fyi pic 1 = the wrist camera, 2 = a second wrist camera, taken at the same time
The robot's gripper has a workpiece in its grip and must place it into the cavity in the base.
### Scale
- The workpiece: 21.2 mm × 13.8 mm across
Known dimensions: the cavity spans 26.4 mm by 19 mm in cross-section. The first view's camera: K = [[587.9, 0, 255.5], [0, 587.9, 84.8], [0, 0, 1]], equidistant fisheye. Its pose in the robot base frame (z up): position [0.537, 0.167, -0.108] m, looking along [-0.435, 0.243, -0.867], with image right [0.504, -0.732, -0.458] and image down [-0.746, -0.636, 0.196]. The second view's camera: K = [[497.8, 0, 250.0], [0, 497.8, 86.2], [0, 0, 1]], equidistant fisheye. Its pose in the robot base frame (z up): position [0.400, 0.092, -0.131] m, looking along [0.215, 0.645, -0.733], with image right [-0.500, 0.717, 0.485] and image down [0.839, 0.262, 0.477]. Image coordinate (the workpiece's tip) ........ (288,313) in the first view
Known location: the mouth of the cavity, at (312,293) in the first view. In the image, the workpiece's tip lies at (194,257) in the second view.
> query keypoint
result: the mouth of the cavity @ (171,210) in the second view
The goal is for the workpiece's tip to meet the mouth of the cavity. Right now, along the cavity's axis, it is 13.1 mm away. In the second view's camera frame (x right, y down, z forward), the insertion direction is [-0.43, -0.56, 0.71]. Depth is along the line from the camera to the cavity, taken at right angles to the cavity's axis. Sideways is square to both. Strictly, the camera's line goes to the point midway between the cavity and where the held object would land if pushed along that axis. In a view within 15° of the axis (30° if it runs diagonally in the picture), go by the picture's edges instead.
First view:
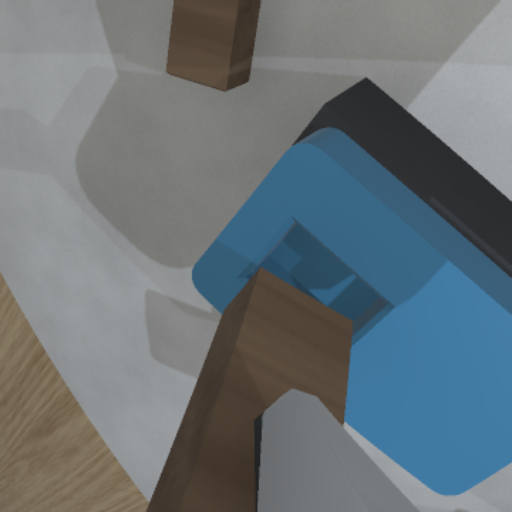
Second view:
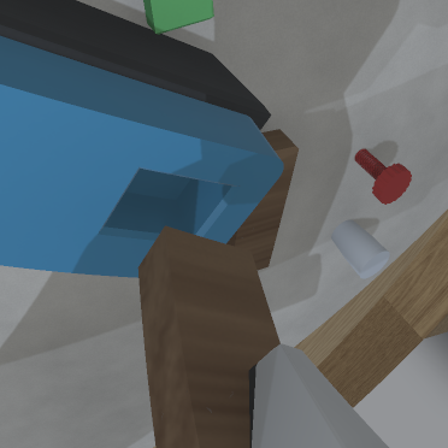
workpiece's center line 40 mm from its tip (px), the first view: (247,481)
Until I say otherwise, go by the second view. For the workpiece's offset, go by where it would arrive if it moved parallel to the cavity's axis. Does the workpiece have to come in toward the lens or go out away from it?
in
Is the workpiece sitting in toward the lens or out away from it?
out
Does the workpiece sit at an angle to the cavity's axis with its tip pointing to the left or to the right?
right
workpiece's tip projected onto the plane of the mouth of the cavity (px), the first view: (310,285)
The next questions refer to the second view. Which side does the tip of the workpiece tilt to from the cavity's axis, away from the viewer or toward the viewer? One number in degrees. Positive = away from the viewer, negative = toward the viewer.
+13
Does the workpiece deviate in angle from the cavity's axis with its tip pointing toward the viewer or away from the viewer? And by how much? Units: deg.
away, 13°
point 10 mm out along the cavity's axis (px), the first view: (296,314)
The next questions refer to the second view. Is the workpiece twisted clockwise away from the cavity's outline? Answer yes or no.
No
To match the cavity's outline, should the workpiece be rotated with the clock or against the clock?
with
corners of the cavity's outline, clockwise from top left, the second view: (141,172), (234,189), (195,240), (105,231)
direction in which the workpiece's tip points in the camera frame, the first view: [0.19, -0.30, 0.93]
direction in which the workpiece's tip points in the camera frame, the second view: [-0.22, -0.45, 0.87]
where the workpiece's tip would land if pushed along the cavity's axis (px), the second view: (174,214)
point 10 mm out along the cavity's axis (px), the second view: (186,242)
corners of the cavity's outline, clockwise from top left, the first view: (292,224), (386,306), (330,357), (243,279)
